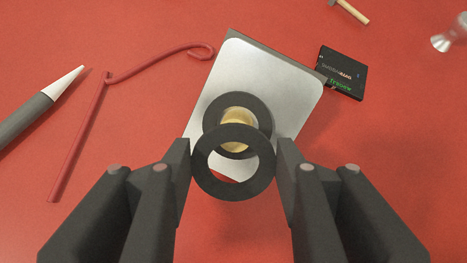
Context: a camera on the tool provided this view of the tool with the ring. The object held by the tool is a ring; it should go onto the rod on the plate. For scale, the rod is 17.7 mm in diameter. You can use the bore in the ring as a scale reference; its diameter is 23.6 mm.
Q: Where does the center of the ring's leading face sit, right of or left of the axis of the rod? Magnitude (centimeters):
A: 0.28 cm right
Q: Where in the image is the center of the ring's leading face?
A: (233, 161)
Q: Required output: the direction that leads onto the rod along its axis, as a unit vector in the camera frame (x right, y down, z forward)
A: [0.11, -0.32, 0.94]
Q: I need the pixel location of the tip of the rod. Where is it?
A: (234, 136)
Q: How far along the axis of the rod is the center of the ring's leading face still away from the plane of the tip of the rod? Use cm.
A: 1.27 cm
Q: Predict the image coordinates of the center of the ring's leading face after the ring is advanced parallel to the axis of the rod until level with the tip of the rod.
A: (236, 150)
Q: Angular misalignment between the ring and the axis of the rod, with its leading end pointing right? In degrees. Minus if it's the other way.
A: -6.7
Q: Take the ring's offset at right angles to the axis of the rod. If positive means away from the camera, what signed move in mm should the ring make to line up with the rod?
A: -7.3 mm
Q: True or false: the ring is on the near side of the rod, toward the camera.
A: False
